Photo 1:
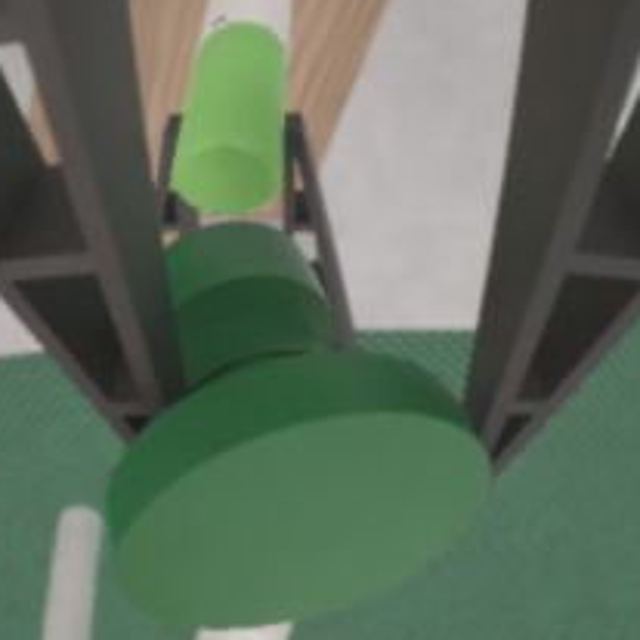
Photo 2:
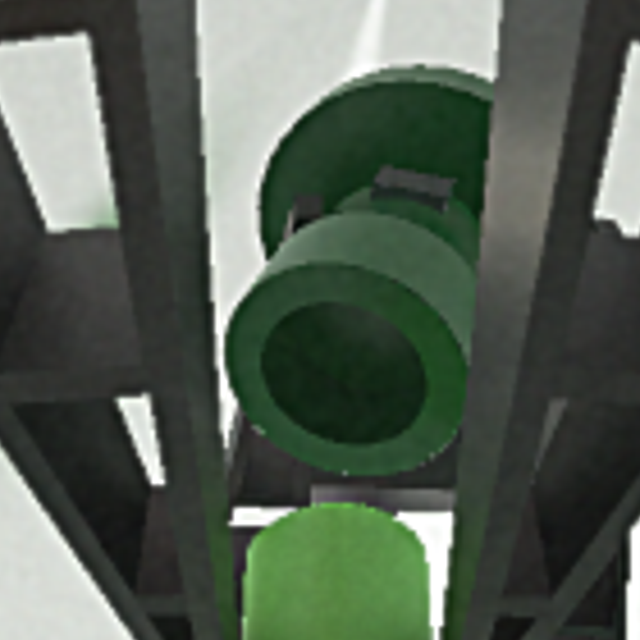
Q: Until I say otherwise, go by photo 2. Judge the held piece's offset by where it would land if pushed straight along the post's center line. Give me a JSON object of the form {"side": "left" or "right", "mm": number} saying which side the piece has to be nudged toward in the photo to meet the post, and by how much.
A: {"side": "left", "mm": 1}
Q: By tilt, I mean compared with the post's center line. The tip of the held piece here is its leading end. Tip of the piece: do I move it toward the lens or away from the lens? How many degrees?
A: Away from the lens, 8°
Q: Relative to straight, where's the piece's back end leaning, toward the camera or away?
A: It's leaning away from the camera.
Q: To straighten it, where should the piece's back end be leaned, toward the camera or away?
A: It should be leaned toward the camera.
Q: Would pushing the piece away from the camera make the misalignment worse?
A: No
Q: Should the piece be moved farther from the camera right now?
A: Yes
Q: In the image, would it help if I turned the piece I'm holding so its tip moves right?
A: Yes
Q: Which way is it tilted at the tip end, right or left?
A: left
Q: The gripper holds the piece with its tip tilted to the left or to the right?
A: The tip is tilted to the left.
